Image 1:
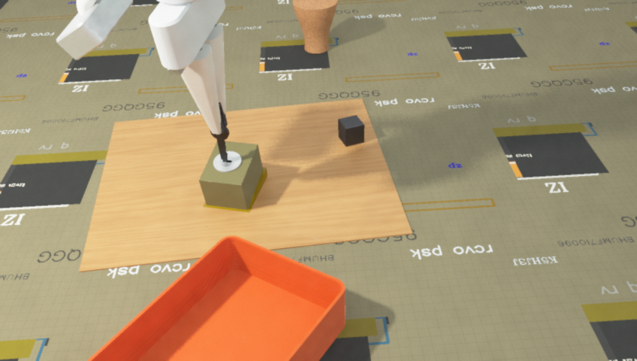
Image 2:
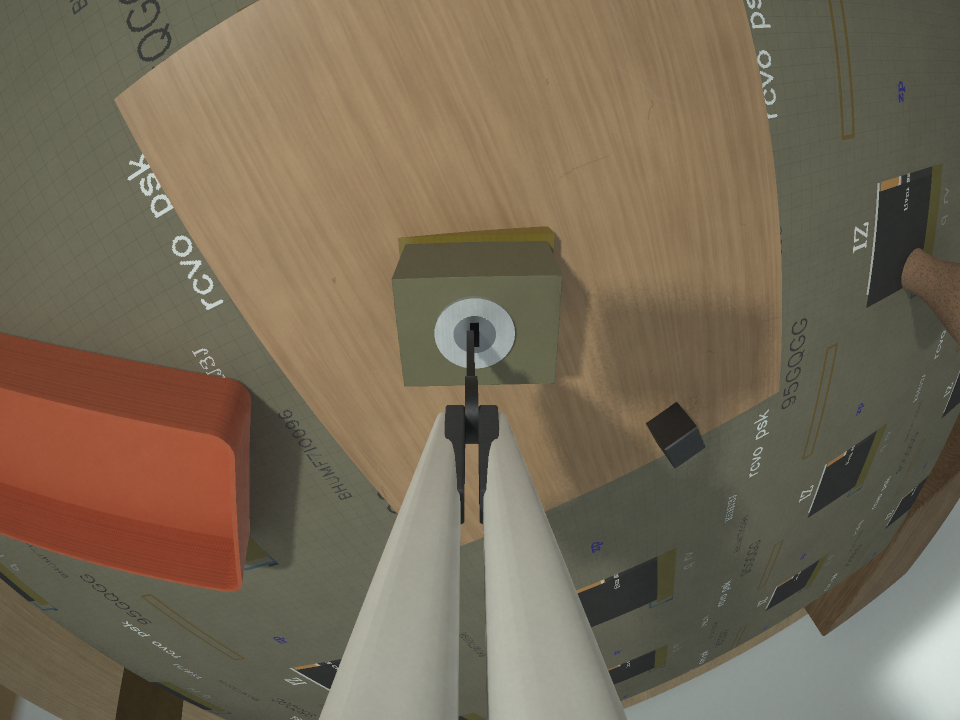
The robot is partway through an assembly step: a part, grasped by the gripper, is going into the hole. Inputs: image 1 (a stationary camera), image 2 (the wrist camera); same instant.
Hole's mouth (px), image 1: (227,161)
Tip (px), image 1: (226,160)
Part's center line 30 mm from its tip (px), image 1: (221,138)
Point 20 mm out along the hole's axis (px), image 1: (223,146)
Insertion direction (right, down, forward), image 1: [0.08, 0.69, 0.72]
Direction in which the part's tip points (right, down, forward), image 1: [0.05, 0.69, 0.72]
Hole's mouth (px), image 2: (474,334)
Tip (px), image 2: (469,337)
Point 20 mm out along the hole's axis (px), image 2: (475,366)
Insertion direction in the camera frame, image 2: [-0.01, -0.54, 0.84]
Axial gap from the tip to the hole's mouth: 2.3 mm
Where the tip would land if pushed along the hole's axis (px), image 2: (469,334)
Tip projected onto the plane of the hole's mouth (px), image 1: (226,162)
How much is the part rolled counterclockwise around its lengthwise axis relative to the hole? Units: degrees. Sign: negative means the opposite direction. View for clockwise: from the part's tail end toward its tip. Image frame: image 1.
-2
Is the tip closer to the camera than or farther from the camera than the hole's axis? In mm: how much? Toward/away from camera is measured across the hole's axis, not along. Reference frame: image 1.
Closer, 1.3 mm
